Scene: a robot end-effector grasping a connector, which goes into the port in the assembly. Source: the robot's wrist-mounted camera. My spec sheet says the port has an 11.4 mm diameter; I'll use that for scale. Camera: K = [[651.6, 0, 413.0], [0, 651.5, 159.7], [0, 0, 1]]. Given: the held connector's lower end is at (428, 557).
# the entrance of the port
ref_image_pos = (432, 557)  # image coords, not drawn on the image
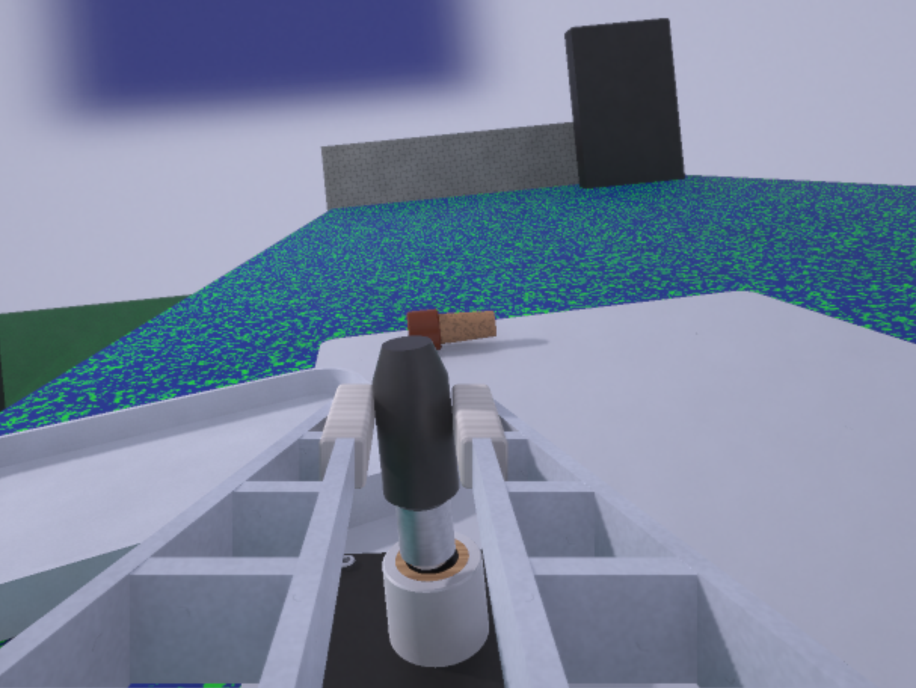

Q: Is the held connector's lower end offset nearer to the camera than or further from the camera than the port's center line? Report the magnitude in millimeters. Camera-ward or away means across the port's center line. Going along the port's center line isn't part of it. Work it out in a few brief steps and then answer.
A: Lower end at (428, 557), port at (432, 557)
Gap along the axis ≈ 4.5 mm
Pushed straight in, it lands at (430, 579)
Its miss has a component of 21.8 px nearer to the camera
Scale that way ≈ 3.04 px/mm
Offset = 21.8 / 3.04 = 7.2 mm
So: nearer, 7.2 mm
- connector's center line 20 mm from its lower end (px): (418, 457)
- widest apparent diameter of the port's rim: 54 px
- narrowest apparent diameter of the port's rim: 33 px
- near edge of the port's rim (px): (433, 574)
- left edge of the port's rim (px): (405, 560)
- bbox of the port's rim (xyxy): [405, 541, 458, 574]
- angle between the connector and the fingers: 90°
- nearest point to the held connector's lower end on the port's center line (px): (429, 536)
